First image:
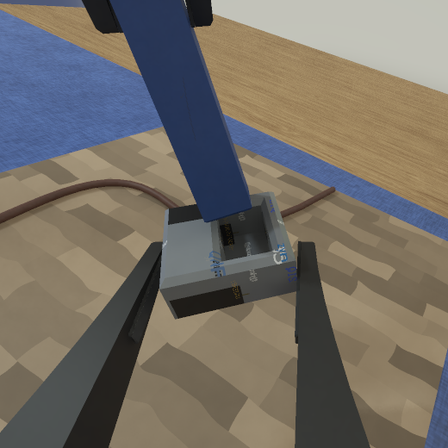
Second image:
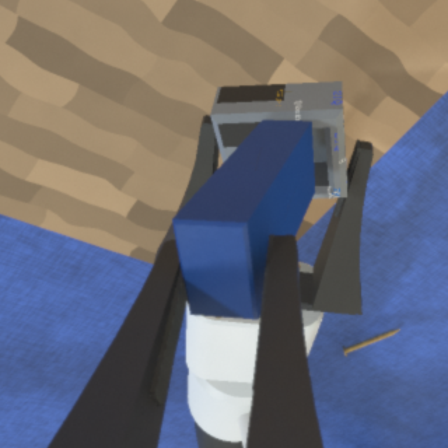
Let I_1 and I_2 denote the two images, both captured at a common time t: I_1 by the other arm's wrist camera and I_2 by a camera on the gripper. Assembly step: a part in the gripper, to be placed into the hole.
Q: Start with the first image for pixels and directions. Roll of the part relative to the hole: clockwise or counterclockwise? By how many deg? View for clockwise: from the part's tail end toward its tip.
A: 0°
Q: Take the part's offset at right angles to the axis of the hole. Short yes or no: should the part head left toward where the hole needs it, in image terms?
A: No
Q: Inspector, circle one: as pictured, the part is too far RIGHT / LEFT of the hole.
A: Left
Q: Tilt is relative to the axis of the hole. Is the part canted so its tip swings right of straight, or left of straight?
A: Right
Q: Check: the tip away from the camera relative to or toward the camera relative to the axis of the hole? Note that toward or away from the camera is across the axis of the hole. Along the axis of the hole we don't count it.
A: Away
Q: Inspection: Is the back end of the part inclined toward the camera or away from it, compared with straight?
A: The back end is inclined 19° away from the camera.
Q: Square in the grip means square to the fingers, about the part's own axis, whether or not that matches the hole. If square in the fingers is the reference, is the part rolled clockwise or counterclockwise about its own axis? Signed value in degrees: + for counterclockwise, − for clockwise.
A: -1
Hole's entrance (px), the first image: (241, 226)
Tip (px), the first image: (229, 204)
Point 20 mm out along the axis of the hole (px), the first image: (231, 177)
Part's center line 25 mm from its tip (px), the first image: (201, 133)
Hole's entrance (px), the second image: (301, 163)
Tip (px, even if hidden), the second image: (290, 156)
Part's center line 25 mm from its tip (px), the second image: (269, 188)
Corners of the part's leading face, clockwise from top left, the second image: (265, 121), (310, 122), (313, 188), (271, 187)
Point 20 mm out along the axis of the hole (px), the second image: (299, 205)
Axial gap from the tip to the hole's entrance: 5 mm
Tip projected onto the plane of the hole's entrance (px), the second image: (291, 146)
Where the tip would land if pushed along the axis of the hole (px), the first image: (231, 215)
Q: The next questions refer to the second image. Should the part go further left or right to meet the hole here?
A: right
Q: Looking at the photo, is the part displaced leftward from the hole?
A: Yes
